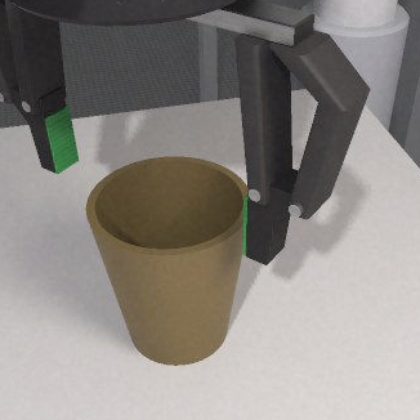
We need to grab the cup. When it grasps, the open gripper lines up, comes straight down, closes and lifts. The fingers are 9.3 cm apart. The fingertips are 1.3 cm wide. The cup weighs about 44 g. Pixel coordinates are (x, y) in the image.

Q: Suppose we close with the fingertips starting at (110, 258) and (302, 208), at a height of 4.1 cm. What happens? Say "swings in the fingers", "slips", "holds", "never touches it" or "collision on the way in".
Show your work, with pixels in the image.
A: Way in: a finger hits the cup at (98, 196).
Answer: collision on the way in
